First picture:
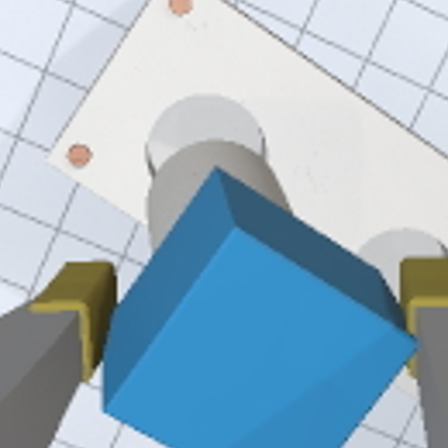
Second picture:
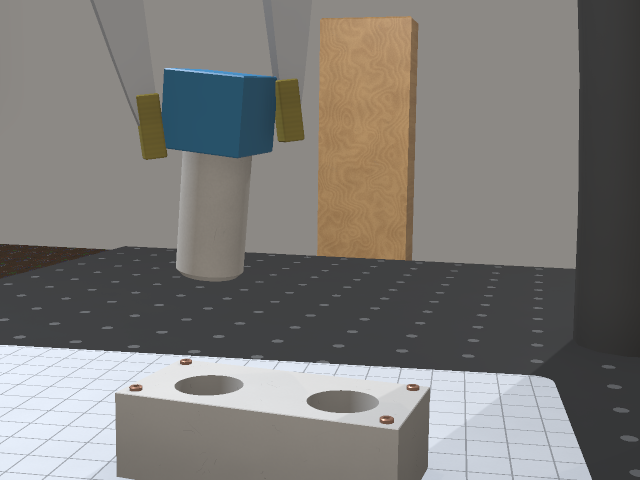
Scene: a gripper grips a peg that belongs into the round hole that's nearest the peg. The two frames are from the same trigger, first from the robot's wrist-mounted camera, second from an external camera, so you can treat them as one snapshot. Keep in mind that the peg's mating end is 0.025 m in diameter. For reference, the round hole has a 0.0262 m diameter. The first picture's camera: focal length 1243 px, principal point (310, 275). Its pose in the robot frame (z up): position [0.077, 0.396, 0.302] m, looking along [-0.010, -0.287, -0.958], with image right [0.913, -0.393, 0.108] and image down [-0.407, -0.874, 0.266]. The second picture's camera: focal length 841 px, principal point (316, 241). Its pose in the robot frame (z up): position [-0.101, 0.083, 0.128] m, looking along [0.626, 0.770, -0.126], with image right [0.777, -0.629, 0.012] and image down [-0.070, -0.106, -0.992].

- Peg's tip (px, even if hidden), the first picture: (214, 202)
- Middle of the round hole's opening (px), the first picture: (206, 154)
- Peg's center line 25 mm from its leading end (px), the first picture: (227, 249)
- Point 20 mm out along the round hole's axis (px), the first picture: (209, 171)
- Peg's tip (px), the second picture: (209, 273)
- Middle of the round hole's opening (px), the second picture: (209, 384)
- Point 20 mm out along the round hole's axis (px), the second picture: (208, 333)
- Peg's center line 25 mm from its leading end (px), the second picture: (213, 208)
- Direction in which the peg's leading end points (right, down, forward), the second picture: [-0.09, 0.97, 0.21]
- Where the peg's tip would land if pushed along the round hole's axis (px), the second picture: (209, 386)
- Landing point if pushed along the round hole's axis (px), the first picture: (207, 161)
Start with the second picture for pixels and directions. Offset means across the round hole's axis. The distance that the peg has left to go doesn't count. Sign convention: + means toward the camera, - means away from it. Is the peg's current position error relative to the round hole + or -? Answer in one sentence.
The error is +.
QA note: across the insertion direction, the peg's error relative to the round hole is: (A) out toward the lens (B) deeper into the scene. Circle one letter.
A
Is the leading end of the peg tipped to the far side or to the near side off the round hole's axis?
Far side
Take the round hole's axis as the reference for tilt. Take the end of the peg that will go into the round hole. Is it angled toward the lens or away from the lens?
Away from the lens
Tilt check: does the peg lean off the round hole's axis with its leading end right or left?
Left
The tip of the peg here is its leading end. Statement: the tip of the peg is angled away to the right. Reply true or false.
false
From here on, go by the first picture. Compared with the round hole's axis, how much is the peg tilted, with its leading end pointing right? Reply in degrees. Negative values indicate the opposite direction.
-3
